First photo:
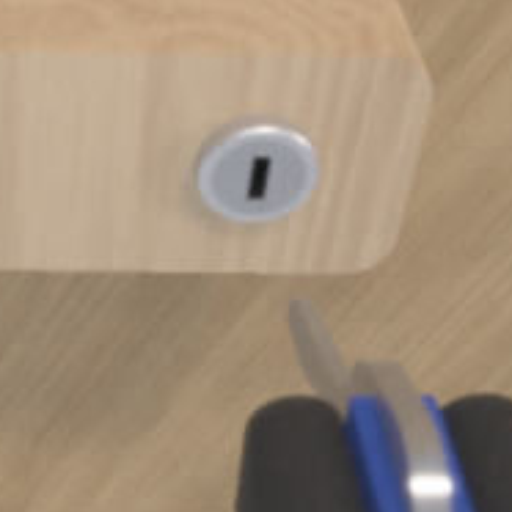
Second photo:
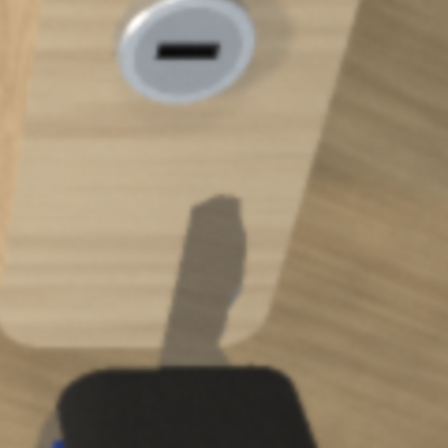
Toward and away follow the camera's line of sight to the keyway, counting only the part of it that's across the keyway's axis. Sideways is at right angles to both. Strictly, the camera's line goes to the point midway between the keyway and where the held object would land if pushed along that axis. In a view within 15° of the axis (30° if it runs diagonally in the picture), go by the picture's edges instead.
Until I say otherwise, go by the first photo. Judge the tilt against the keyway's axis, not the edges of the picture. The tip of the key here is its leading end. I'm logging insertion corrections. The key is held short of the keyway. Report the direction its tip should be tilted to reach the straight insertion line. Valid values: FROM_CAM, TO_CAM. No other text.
TO_CAM
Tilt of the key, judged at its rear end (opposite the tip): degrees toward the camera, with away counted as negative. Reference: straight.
19°
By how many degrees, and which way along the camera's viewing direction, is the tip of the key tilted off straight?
19° away from the camera
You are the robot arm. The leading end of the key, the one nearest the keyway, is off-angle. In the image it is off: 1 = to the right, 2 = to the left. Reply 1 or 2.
2
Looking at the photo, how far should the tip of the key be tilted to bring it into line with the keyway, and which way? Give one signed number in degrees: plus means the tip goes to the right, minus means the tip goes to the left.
5°
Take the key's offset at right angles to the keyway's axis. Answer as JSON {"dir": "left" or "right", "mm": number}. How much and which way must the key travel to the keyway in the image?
{"dir": "left", "mm": 0.6}
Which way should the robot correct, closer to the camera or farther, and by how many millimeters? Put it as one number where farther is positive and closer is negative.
+1.9 mm
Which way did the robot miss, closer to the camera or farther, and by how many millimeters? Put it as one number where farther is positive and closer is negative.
-1.9 mm
